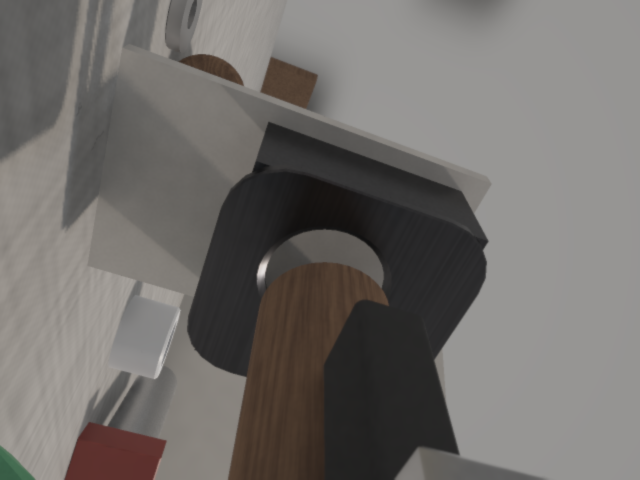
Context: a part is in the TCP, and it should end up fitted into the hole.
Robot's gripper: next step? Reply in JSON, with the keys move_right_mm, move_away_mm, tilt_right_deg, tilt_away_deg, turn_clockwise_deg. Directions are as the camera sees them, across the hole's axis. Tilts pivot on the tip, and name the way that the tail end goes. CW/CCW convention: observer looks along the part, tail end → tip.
{"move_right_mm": -0.1, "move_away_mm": 0.0, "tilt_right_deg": 0, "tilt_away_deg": 0, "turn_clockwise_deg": 0}
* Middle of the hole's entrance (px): [324, 284]
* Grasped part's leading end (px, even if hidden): [324, 310]
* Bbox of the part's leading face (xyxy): [270, 265, 378, 350]
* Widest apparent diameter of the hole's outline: 120 px
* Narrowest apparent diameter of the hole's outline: 97 px
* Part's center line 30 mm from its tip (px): [323, 441]
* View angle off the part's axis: 38.6°
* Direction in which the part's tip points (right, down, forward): [0.01, -0.51, 0.86]
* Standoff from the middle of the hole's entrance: 8 mm
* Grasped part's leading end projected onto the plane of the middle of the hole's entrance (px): [324, 284]
